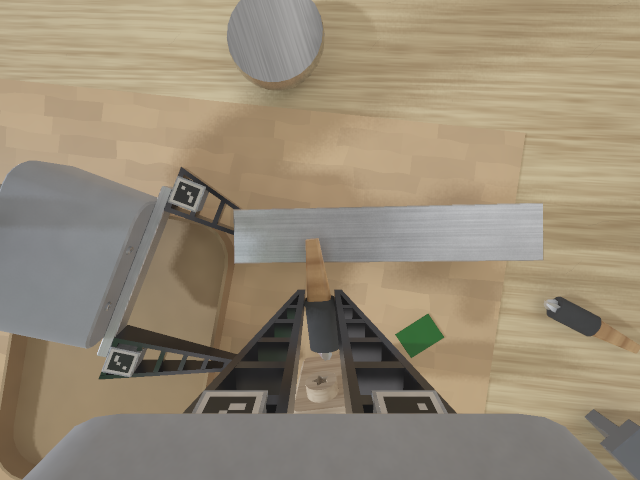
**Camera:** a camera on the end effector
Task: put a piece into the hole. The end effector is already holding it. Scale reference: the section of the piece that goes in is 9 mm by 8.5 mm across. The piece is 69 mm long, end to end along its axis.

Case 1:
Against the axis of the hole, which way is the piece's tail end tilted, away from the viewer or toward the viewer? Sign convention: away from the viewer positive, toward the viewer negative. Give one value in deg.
-6.4
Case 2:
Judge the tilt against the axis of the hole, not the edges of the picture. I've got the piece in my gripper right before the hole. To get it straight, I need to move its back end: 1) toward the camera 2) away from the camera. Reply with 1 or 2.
2
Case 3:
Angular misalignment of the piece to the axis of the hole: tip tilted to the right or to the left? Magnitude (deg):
1.8° left
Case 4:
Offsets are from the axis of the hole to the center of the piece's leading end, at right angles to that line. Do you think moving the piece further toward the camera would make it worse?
Yes
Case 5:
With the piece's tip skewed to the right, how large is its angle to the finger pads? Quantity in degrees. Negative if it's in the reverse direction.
6.6
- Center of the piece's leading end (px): (326, 358)
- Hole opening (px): (320, 380)
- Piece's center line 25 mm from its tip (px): (321, 317)
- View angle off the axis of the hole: 59.8°
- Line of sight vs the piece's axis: 56.8°
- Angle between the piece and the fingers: 95.3°
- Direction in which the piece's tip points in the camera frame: [0.11, 0.99, 0.12]
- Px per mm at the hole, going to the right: 1.8
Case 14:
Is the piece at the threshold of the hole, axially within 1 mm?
No
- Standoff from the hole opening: 12.2 mm
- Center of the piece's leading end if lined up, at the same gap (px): (317, 359)
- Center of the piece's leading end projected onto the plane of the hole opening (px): (329, 379)
